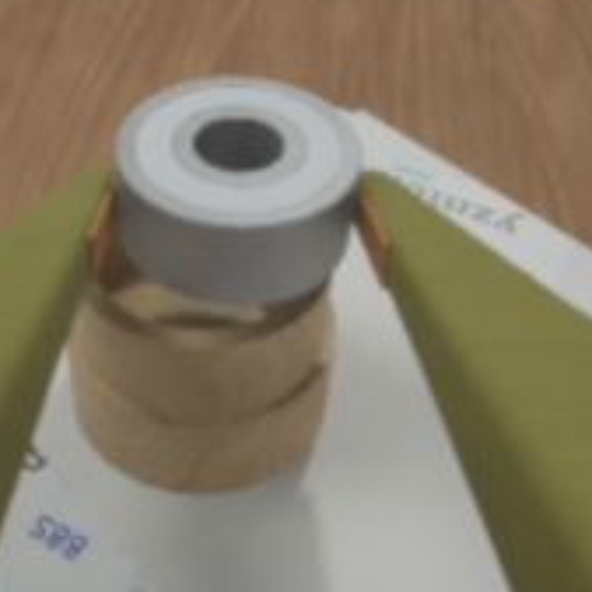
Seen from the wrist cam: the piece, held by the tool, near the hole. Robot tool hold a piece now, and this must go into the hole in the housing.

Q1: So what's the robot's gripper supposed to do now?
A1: Move the piece 5.3 mm to the left and 2.1 mm away from the viewer. Then guide it straight in.
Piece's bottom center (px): (235, 220)
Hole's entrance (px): (202, 247)
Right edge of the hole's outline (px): (313, 249)
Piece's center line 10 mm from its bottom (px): (237, 172)
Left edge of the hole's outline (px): (90, 244)
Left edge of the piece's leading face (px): (119, 217)
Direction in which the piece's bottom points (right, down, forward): [-0.04, 0.78, 0.62]
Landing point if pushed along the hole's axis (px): (233, 256)
